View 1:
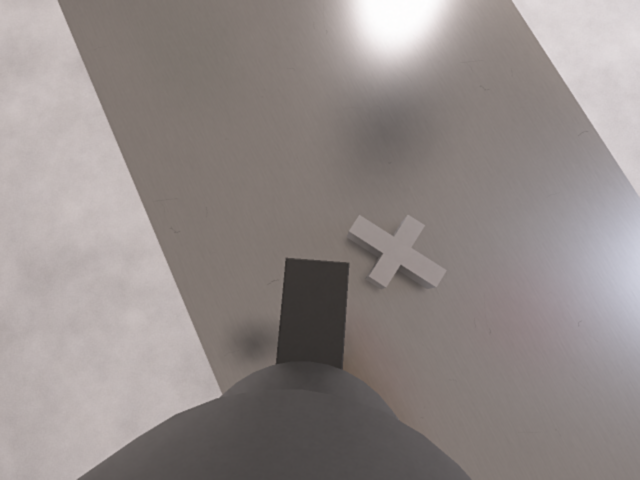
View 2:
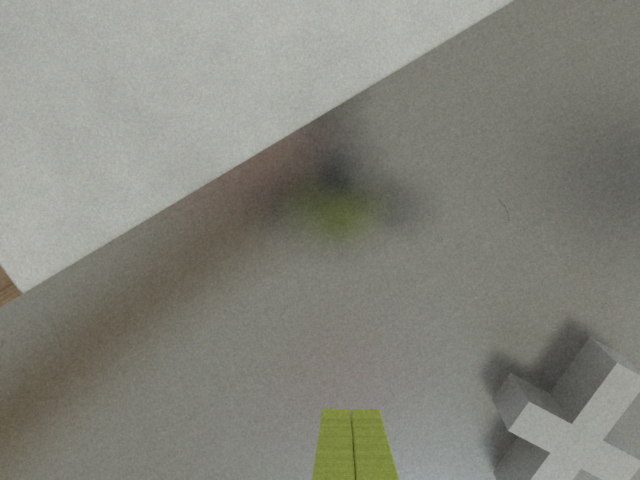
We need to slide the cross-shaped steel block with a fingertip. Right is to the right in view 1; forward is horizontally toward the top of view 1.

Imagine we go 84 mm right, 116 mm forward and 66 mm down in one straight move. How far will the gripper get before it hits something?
All the way
